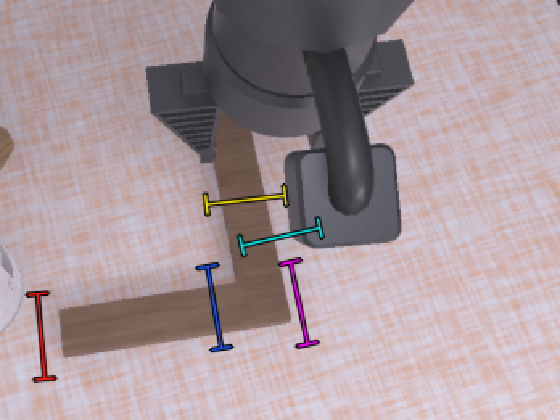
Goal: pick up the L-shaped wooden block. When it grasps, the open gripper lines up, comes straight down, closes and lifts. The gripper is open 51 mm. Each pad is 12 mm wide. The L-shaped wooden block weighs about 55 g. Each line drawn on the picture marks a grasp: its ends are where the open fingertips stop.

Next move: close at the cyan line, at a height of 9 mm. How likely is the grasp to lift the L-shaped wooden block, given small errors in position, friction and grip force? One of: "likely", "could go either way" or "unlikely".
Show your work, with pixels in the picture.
Open fingertips: (241, 245) and (319, 227)
Way in: a finger hits the L-shaped wooden block at (233, 257).
Answer: unlikely
